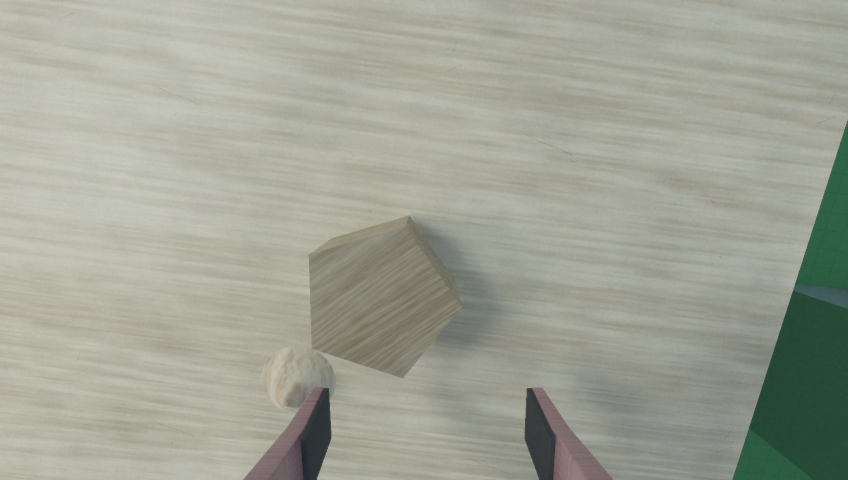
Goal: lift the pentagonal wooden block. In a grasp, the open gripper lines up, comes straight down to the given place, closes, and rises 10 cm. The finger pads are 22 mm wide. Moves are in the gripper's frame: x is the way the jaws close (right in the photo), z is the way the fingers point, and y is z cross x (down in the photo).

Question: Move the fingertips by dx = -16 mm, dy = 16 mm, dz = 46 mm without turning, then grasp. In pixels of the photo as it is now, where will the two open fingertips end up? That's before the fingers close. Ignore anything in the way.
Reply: (324, 384) and (470, 384)

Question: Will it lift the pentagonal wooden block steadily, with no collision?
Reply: No
